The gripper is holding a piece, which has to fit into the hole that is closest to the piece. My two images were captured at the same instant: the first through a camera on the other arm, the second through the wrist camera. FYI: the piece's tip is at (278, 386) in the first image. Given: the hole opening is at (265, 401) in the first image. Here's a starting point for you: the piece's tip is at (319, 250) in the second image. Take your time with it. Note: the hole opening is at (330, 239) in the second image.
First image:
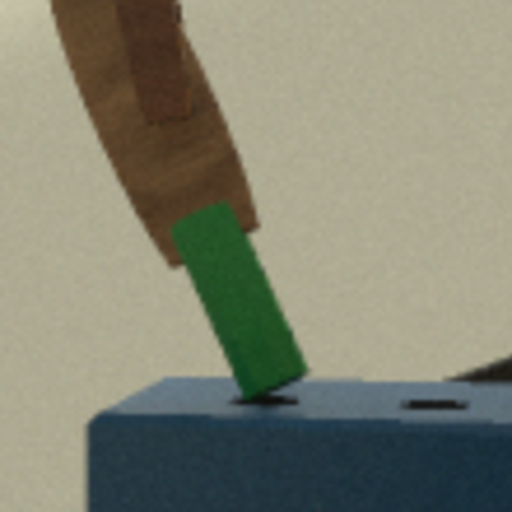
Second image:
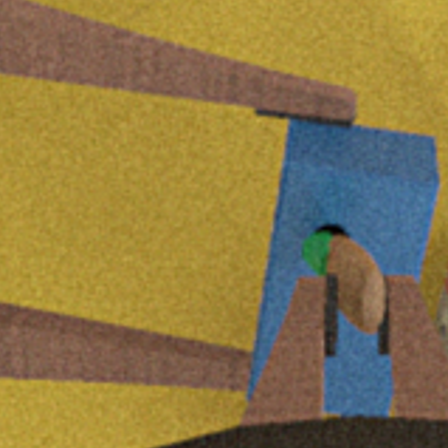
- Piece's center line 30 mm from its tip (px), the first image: (136, 71)
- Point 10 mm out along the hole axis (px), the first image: (265, 283)
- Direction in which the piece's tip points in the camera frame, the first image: [0.41, 0.89, -0.20]
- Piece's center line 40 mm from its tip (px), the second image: (373, 301)
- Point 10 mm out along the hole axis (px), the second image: (329, 275)
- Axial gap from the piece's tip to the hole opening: 1 mm
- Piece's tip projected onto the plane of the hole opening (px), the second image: (319, 245)
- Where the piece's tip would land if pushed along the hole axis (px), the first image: (278, 404)
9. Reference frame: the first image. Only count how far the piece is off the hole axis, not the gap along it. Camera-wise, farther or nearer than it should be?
Nearer
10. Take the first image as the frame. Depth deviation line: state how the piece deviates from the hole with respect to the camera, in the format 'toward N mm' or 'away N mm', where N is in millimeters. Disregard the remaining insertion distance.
toward 2 mm
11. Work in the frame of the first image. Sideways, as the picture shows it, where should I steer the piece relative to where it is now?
Further left
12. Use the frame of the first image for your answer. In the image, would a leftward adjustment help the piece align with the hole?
Yes
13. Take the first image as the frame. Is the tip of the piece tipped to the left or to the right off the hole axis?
Right
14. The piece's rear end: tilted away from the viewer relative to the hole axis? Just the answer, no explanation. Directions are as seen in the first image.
Yes
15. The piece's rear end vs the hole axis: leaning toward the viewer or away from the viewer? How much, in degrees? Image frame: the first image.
Away, 14°
